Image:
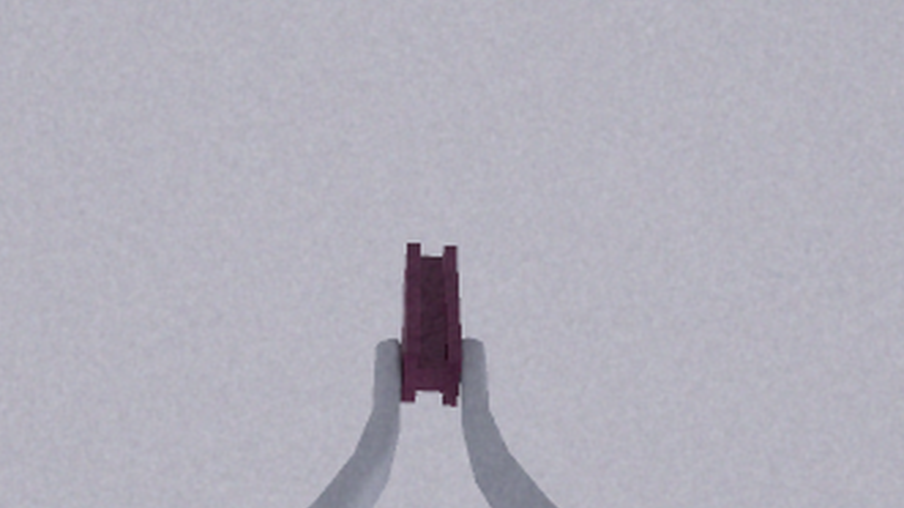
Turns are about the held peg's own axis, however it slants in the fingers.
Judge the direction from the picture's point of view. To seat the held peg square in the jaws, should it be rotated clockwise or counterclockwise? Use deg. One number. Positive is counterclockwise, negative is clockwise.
+6
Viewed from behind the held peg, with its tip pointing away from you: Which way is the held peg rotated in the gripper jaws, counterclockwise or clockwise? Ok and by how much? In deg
6 degrees clockwise
